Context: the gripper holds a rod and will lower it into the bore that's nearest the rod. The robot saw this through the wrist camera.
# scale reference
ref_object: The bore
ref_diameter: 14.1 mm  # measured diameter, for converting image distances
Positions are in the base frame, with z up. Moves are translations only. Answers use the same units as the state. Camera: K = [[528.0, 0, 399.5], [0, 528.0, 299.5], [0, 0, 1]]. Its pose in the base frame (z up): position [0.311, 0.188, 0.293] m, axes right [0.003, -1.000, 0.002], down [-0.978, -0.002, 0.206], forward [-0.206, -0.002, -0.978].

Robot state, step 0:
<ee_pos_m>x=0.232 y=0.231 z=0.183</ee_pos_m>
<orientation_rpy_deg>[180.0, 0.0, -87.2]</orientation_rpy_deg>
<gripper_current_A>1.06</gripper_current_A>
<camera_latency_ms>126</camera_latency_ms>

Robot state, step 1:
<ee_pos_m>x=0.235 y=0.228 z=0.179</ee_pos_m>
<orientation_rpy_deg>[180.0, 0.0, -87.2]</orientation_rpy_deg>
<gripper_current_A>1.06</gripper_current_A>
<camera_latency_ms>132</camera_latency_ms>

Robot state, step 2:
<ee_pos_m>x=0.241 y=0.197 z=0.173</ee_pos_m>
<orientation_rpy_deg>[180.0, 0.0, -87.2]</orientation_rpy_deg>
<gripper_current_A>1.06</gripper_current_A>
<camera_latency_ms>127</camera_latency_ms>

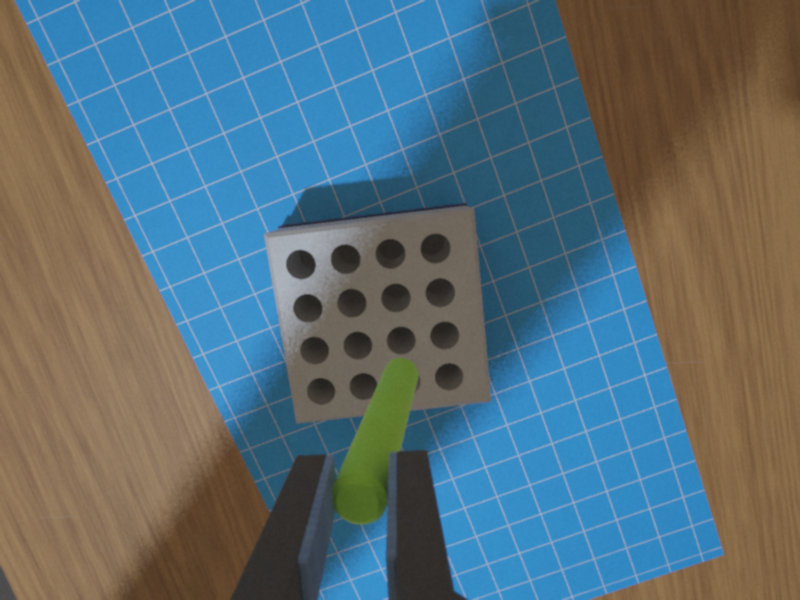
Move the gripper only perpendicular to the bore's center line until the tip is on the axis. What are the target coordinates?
x=0.241 y=0.197 z=0.173

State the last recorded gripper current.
1.06 A

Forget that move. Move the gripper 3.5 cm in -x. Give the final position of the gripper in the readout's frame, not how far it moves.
x=0.206 y=0.197 z=0.173

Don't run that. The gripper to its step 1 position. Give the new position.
x=0.235 y=0.228 z=0.179
